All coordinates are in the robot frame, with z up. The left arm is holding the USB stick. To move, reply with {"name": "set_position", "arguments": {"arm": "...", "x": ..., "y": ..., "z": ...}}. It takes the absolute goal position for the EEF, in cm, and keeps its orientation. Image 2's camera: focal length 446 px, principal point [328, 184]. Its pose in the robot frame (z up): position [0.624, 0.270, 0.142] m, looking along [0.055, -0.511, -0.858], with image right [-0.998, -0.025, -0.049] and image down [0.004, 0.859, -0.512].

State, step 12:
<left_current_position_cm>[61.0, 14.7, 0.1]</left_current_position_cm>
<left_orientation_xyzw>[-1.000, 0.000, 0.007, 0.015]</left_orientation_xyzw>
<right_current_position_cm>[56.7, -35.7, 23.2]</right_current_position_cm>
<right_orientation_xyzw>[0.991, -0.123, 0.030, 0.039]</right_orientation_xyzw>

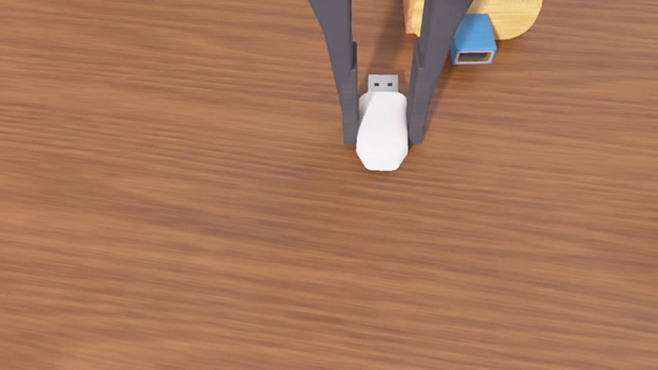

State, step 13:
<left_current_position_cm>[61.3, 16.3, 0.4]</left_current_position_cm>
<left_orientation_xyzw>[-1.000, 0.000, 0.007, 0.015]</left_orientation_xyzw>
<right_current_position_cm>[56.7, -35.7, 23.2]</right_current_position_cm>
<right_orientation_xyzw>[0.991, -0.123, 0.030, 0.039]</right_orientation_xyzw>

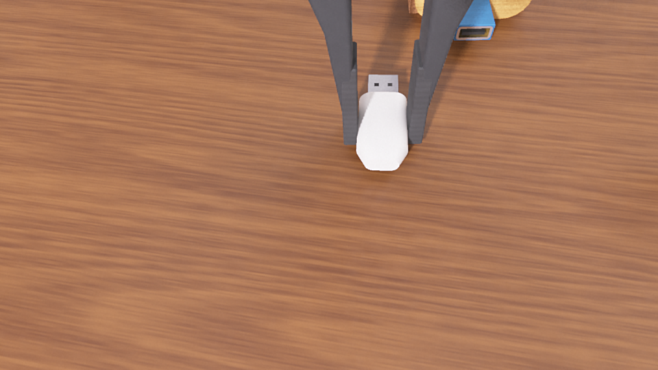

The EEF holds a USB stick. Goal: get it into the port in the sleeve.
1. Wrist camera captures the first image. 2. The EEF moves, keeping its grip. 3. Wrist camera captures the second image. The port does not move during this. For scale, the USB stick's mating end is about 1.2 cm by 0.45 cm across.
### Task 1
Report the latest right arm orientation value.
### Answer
[0.991, -0.123, 0.030, 0.039]
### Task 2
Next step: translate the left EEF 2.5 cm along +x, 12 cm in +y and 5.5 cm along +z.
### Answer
{"name": "set_position", "arguments": {"arm": "left", "x": 63.8, "y": 28.3, "z": 5.9}}
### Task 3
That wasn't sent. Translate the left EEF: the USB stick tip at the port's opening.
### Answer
{"name": "set_position", "arguments": {"arm": "left", "x": 57.4, "y": 14.2, "z": 0.8}}
